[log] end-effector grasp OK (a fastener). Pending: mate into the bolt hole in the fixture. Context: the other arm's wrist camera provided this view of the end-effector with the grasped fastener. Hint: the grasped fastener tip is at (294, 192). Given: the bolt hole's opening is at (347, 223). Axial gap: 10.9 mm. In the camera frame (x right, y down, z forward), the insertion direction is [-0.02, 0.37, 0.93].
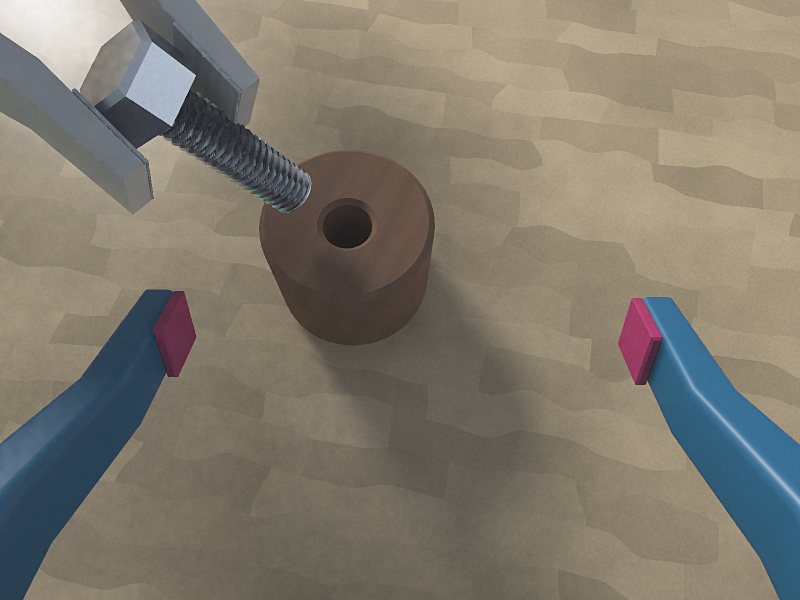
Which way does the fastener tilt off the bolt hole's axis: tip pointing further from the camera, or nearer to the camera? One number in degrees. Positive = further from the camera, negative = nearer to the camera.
-10

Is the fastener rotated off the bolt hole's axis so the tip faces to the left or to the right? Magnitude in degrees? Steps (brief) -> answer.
Tip at (294, 192)
30 mm back along its center line: (194, 124)
If it were straight, that would be at (271, 110)
The difference has a component of 81.6 px to the left
At about 5.02 px/mm, that's 81.6 / 5.02 = 16.3 mm
Its rear end leans asin(16.3 / 30) = 33° that way, so its tip points to the right
Answer: 33 degrees right

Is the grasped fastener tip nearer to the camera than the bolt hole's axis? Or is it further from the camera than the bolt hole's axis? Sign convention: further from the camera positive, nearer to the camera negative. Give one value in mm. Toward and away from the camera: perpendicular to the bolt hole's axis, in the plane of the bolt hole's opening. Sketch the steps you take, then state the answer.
Tip at (294, 192), bolt hole at (347, 223)
Gap along the axis ≈ 10.9 mm
Pushed straight in, it lands at (300, 215)
Its miss has a component of 17.1 px further from the camera
Scale that way ≈ 3.31 px/mm
Offset = 17.1 / 3.31 = 5.2 mm
Answer: 5.2
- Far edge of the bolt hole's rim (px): (342, 202)
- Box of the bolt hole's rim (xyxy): [322, 202, 372, 246]
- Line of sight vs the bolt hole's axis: 30 degrees
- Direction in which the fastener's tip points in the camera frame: [0.55, 0.33, 0.77]
